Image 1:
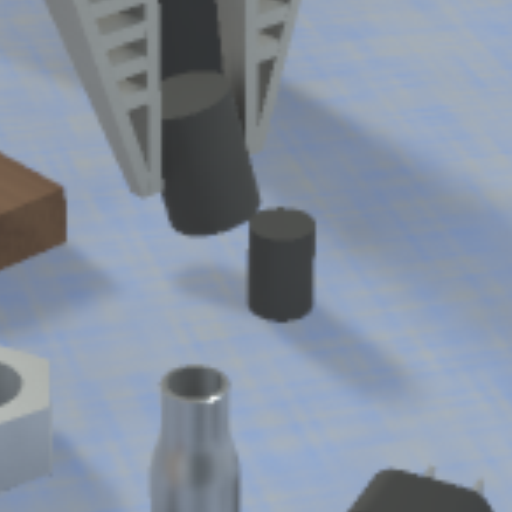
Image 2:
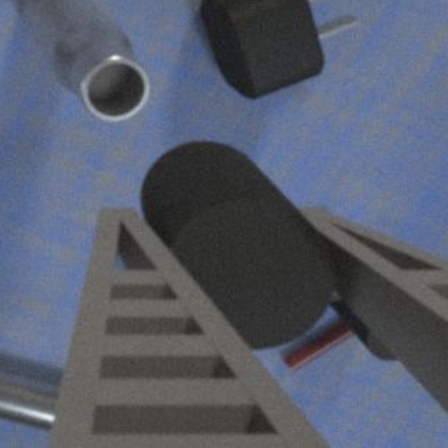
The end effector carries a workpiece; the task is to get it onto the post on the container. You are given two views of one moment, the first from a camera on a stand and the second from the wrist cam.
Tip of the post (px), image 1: (194, 382)
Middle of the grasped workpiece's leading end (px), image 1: (215, 212)
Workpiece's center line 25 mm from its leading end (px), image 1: (184, 101)
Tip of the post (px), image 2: (116, 90)
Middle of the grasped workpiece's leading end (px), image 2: (202, 199)
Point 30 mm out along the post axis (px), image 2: (163, 152)
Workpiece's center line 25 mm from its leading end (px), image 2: (245, 271)
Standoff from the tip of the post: 40 mm
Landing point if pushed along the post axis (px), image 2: (129, 103)
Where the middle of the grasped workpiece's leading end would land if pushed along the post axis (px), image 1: (214, 383)

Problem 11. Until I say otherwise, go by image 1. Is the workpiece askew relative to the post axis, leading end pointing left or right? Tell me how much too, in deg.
Right, 14°

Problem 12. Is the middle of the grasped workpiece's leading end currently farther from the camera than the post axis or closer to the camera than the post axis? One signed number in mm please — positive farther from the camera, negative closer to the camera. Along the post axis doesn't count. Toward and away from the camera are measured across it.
0
